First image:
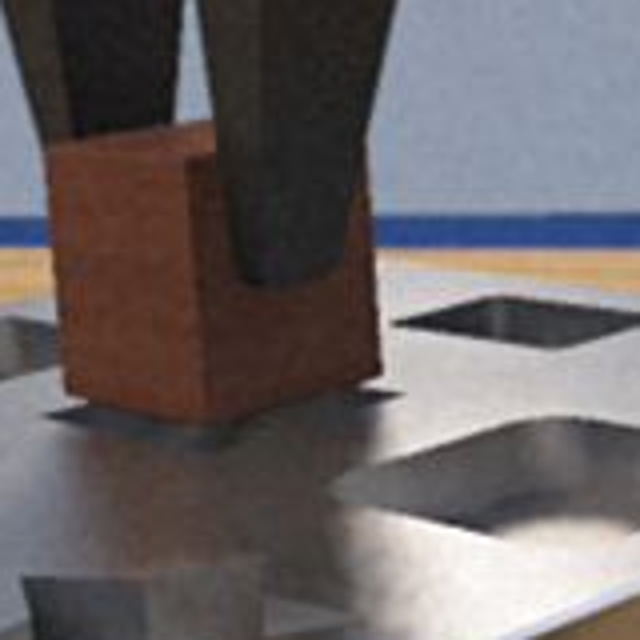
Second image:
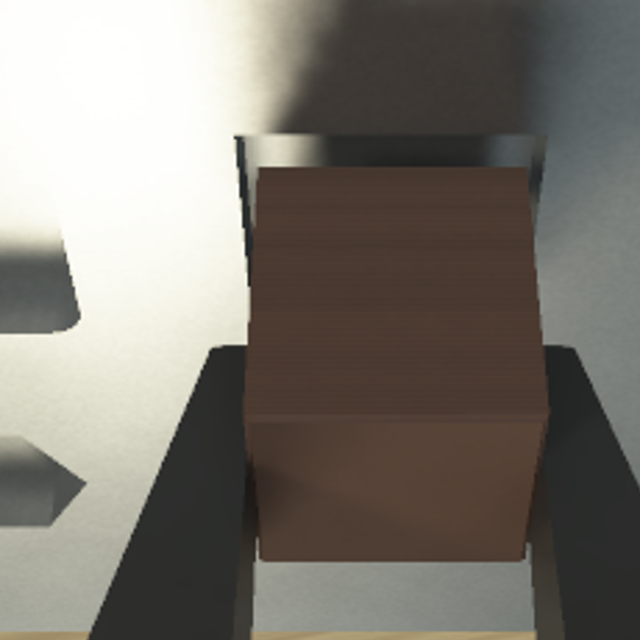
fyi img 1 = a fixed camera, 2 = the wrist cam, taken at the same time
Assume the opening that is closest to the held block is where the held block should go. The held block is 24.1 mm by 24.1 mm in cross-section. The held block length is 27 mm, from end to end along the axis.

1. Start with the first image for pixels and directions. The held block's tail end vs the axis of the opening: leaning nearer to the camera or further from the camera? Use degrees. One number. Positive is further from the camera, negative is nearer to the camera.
0
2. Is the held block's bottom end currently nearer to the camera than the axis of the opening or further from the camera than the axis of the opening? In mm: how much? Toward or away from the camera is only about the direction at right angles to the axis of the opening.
0.1 mm further
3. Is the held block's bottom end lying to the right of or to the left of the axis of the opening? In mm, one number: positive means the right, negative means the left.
0.3
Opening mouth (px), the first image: (221, 405)
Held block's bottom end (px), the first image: (223, 388)
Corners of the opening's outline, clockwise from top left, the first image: (35, 416), (238, 362), (409, 394), (202, 455)
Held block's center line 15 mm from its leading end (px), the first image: (211, 248)
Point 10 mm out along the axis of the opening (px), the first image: (213, 312)
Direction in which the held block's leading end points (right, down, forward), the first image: [0.08, 0.99, 0.11]
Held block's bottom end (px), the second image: (390, 247)
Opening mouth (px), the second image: (389, 235)
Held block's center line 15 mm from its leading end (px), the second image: (392, 377)
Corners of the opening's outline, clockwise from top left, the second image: (234, 135), (548, 135), (523, 321), (251, 321)
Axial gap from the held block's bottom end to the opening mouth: 1.8 mm
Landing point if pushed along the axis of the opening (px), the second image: (390, 232)
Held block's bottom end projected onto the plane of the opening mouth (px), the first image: (224, 404)
